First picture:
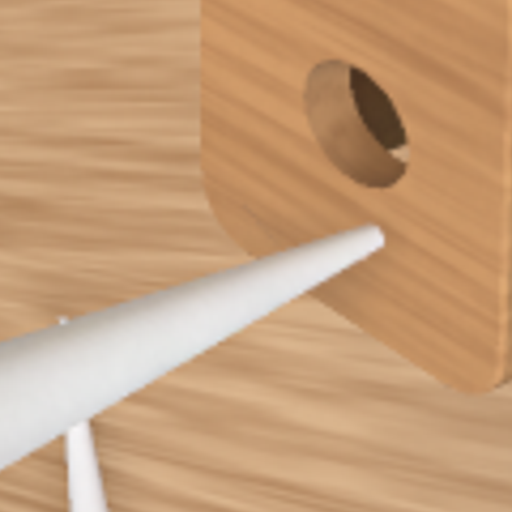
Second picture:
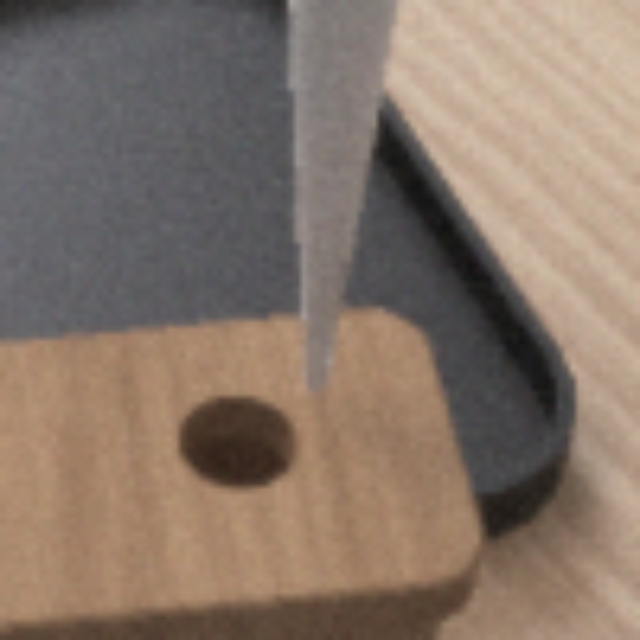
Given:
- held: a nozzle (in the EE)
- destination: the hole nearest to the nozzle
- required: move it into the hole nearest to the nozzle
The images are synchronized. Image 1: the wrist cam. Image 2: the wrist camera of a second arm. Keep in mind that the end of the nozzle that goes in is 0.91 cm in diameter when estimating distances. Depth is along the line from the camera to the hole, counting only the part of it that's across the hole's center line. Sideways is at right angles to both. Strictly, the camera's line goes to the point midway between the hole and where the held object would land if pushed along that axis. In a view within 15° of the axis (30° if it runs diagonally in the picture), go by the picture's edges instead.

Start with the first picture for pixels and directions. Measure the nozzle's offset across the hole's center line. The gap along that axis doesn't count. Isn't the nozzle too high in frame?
No
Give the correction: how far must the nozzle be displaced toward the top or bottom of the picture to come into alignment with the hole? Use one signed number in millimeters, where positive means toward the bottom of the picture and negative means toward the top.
-7.7 mm
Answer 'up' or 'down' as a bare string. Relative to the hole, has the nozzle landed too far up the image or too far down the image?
down
